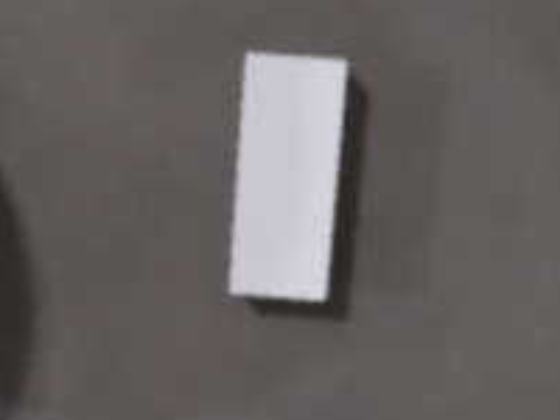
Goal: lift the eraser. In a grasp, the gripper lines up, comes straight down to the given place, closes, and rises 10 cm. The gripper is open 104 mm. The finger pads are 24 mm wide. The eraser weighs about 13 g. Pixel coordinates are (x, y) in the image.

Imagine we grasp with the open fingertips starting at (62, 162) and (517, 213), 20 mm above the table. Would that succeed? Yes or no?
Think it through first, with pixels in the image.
Way in: clear.
Between the pads: nothing. They close 7 mm short of it.
Answer: No
